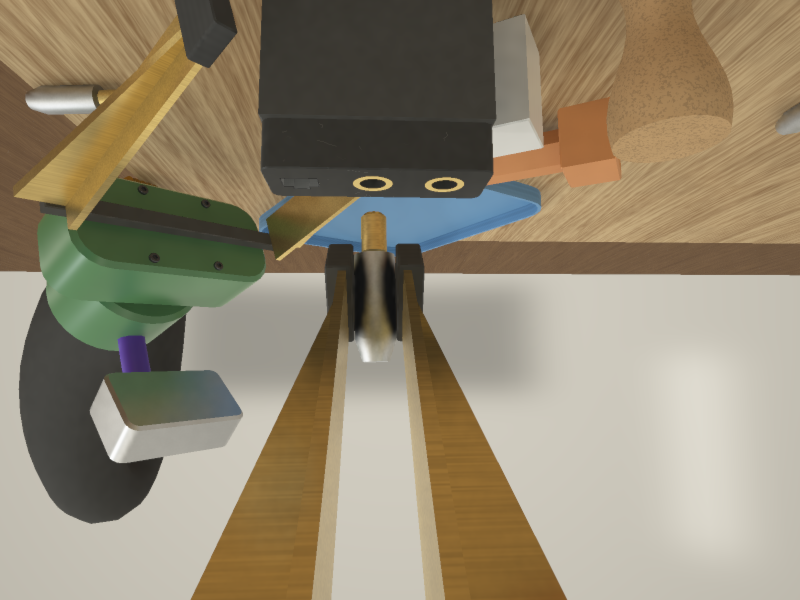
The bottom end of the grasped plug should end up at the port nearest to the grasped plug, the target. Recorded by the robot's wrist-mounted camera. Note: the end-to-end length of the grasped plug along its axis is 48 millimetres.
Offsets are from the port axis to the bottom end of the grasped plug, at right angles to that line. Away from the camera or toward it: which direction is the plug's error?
Toward the camera.
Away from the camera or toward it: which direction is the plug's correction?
Away from the camera.
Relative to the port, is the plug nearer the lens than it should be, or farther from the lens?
Nearer
